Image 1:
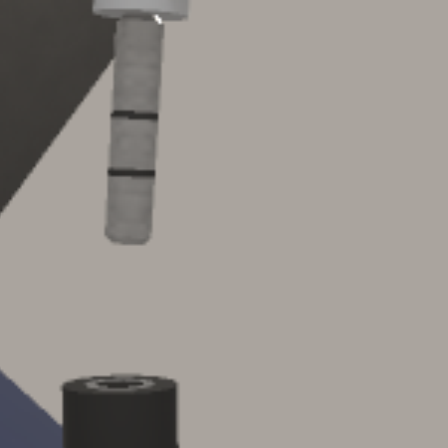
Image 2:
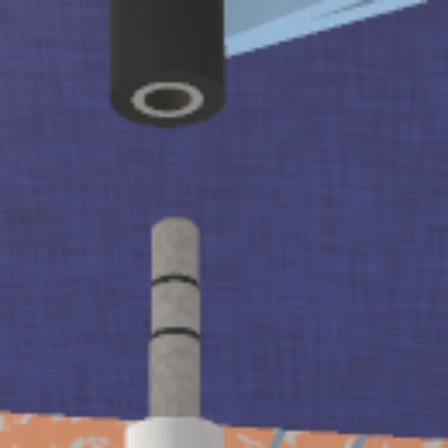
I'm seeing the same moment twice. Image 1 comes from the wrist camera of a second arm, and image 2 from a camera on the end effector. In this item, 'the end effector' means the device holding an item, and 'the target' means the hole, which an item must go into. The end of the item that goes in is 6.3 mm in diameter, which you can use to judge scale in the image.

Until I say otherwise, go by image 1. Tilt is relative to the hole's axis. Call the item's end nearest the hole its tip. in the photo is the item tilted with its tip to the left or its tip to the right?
left
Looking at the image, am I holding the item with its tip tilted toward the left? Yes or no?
Yes
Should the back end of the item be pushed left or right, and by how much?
Left, 4°
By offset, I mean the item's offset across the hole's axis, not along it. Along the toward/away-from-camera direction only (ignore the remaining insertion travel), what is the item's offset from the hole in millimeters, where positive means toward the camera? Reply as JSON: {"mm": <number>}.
{"mm": 1.2}
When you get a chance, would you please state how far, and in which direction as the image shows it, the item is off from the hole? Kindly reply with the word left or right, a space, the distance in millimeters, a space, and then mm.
right 1.4 mm
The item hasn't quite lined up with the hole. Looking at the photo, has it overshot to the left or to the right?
It has overshot to the right.
